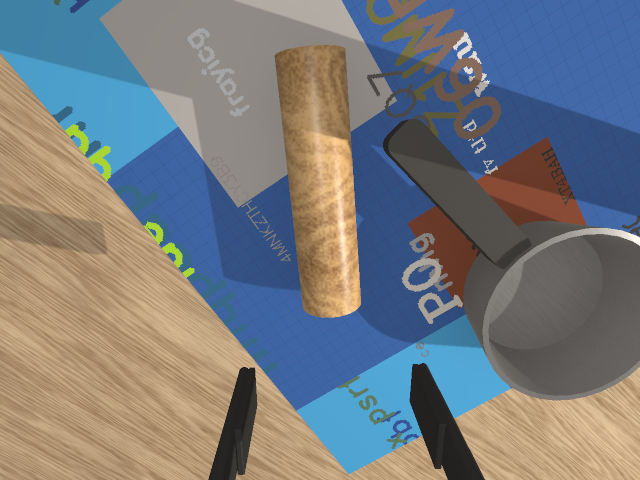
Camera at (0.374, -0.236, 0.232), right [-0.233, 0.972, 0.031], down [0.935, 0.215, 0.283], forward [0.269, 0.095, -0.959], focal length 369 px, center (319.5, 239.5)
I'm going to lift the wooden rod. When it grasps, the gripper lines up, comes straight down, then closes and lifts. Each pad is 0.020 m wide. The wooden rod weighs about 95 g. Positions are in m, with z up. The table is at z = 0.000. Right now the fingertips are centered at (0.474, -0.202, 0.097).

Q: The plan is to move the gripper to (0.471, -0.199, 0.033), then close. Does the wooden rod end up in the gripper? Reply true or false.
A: false
